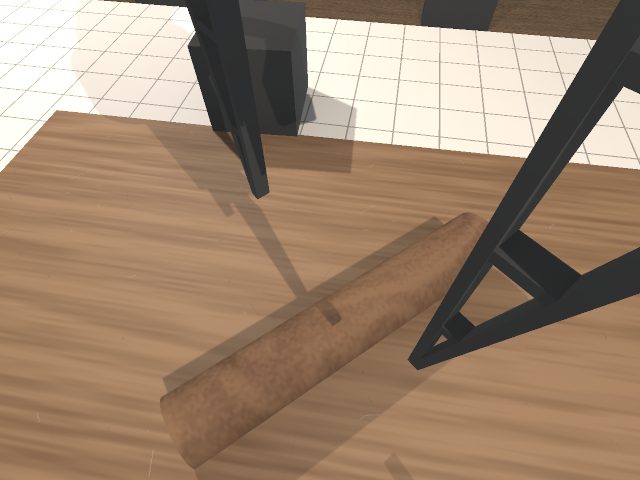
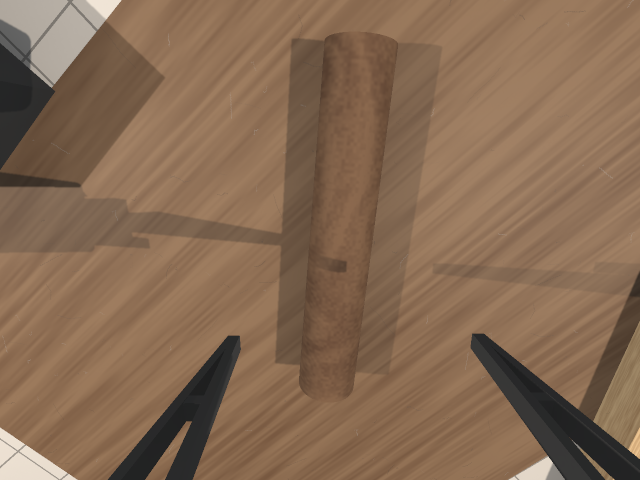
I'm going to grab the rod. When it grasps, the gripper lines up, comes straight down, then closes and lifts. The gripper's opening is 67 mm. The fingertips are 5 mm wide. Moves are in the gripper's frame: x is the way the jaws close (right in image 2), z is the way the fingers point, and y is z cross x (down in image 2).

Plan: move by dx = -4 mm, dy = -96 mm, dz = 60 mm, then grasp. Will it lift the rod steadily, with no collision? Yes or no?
No

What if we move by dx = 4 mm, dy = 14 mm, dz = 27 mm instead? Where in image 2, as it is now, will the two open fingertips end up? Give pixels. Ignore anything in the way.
(268, 333) and (445, 331)

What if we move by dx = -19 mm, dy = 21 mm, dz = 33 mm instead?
(215, 340) and (382, 339)

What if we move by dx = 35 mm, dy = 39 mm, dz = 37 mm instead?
(349, 371) and (505, 370)

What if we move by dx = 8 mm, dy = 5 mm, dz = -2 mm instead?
(266, 360) and (497, 358)

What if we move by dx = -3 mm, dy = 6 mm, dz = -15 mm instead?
(218, 396) and (483, 394)

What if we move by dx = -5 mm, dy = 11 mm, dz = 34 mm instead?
(250, 317) and (418, 315)

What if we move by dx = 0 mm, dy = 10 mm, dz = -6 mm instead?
(238, 387) and (476, 385)
